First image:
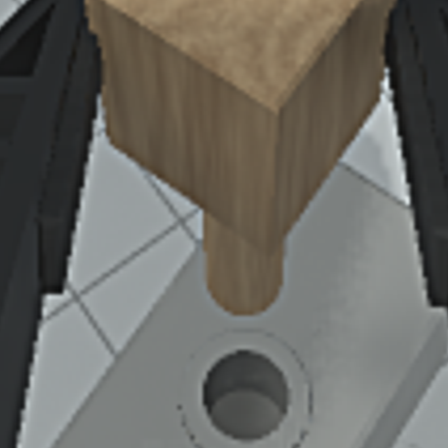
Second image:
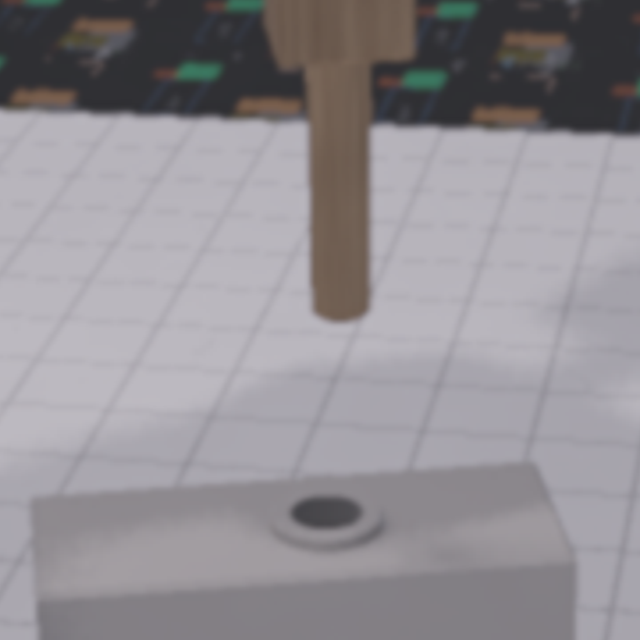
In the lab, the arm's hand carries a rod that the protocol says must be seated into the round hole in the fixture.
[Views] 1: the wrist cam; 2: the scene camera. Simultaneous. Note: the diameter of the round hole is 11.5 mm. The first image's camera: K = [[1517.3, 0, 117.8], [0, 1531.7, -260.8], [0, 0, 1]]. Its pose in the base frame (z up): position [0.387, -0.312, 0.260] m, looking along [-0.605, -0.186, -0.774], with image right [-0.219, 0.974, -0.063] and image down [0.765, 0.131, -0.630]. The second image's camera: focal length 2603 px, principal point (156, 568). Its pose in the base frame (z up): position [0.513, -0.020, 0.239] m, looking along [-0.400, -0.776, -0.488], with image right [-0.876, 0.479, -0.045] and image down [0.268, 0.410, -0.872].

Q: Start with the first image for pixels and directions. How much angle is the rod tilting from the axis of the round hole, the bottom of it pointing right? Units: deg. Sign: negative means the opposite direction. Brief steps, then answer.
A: Bottom at (244, 279)
50 mm back along its center line: (244, 83)
If it were straight, that would be at (244, 83)
The difference has a component of 0.0 px left
At about 10.91 px/mm, that's 0.0 / 10.91 = 0.0 mm
Its top leans asin(0.0 / 50) = 0° that way
Answer: 0
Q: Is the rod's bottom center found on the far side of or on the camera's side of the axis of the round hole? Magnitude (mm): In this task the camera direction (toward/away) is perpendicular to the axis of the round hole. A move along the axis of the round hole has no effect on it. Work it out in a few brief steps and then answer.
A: The first image: bottom at (244, 279), round hole at (245, 395)
The second image: bottom at (341, 313), round hole at (326, 512)
Let g be the gap along the axis, d the offset away from the first image's camera, and s the offset to the right in the first image
s ≈ -0.3 mm
In the first image it looks 12.4 mm out along the axis: 0.27 g + 0.96 d = 12.4
In the second image it looks 29.5 mm out along the axis: 0.88 g + 0.31 d - 0.36 s = 29.5
Solving: g = 32.0 mm, d = 3.9 mm
Answer: Far side, 3.9 mm
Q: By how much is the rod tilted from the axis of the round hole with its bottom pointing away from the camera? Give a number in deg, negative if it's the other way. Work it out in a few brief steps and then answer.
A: Bottom at (244, 279)
50 mm back along its center line: (244, 83)
If it were straight, that would be at (244, 83)
The difference has a component of 0.0 px towards the camera
At about 10.07 px/mm, that's 0.0 / 10.07 = 0.0 mm
Its top leans asin(0.0 / 50) = 0° that way
Answer: 0
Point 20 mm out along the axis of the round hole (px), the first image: (246, 345)
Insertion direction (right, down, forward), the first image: [0.06, 0.63, 0.77]
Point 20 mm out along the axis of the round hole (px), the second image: (324, 394)
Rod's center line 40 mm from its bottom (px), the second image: (338, 52)
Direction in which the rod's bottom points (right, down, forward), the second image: [0.04, 0.87, 0.49]
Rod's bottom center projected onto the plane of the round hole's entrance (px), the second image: (343, 504)
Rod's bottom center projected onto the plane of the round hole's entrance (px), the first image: (243, 365)
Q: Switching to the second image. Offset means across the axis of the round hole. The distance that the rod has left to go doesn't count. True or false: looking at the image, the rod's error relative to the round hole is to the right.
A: True
